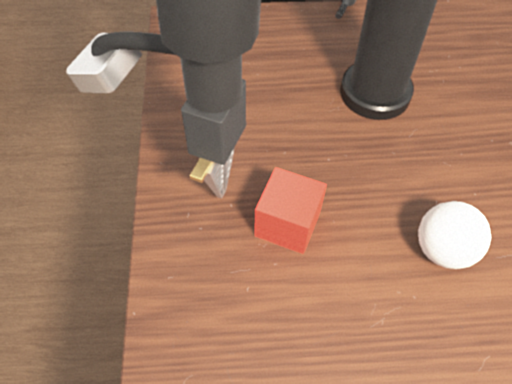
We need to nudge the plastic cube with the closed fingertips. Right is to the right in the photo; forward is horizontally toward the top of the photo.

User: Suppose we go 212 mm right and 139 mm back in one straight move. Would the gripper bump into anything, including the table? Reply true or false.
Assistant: true
